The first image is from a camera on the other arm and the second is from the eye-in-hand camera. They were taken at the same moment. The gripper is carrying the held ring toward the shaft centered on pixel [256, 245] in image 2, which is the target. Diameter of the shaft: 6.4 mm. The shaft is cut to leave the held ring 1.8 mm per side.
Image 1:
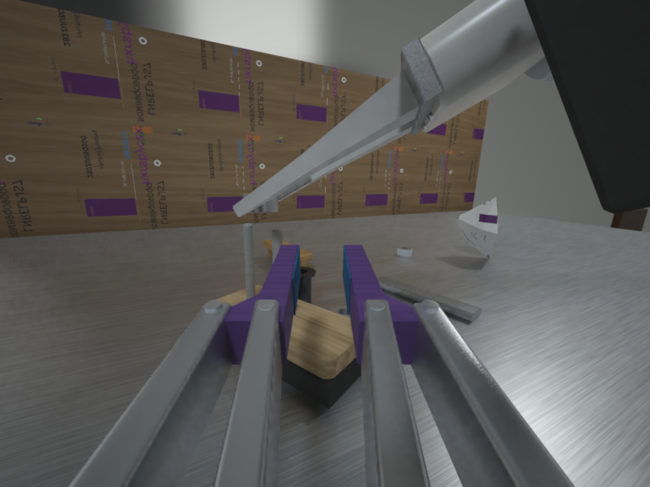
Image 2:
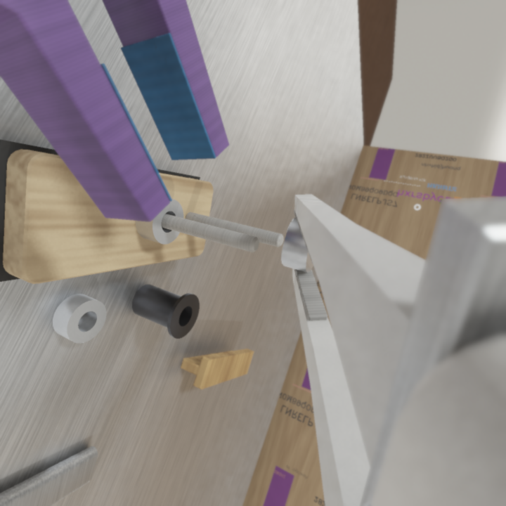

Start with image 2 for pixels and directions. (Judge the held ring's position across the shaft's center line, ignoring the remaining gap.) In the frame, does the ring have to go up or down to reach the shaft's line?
It has to go down in the frame.
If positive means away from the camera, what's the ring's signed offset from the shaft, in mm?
+9 mm
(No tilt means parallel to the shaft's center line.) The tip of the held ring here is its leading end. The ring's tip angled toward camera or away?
toward
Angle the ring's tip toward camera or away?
away
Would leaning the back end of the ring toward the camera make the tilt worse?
No
